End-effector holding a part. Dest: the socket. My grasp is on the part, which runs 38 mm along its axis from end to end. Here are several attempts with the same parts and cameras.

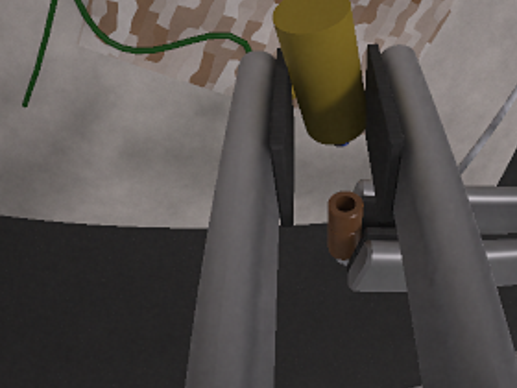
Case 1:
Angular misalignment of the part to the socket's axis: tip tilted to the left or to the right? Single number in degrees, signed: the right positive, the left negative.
8

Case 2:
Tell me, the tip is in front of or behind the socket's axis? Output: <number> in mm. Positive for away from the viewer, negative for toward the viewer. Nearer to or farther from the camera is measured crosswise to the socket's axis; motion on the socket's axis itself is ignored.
2.7

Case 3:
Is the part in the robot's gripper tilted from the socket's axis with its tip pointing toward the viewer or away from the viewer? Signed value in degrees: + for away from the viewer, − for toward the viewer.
7
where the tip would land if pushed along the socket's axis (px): (340, 196)

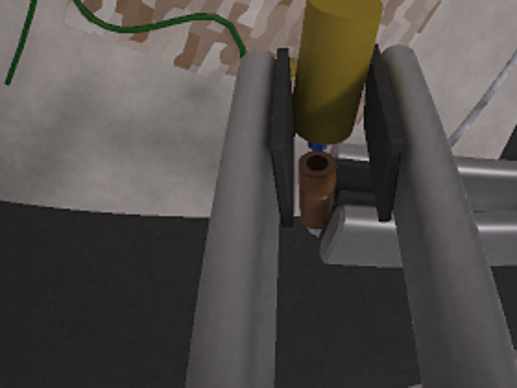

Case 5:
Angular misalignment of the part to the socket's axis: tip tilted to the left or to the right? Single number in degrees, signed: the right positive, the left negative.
-8

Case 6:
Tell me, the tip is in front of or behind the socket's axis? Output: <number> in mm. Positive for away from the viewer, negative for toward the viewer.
-1.2

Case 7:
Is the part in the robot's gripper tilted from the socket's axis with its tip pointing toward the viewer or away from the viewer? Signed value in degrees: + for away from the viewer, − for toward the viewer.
-1
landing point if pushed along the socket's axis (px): (316, 166)

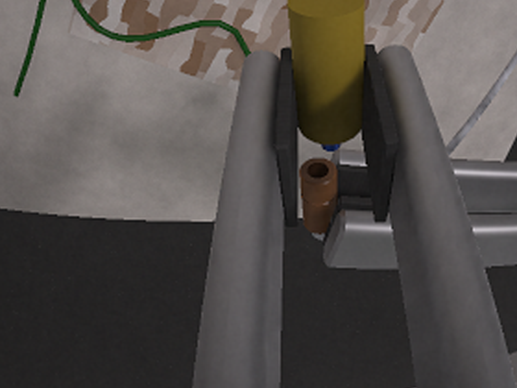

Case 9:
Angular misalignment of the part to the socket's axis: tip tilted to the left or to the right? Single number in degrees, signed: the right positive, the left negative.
1

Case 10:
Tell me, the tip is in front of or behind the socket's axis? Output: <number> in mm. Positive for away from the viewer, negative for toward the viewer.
-1.8

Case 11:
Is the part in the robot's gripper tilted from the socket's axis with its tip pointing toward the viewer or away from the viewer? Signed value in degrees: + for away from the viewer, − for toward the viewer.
0
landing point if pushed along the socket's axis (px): (331, 175)
